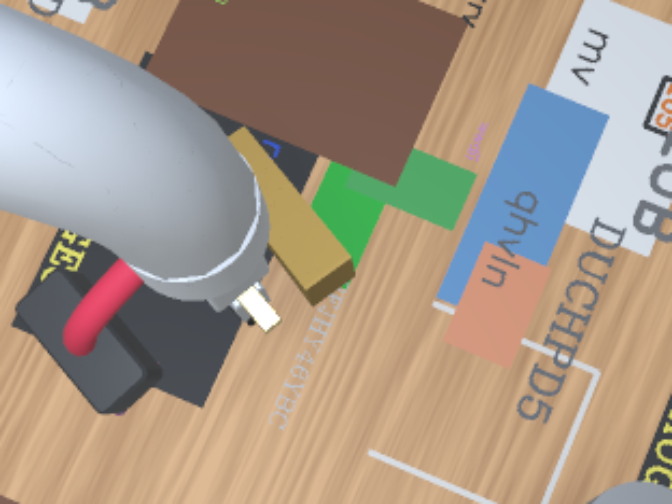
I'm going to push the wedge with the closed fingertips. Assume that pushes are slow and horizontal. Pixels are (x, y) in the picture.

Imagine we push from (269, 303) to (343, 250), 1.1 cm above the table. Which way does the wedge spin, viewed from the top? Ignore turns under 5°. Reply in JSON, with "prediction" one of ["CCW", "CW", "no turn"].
{"prediction": "CCW"}
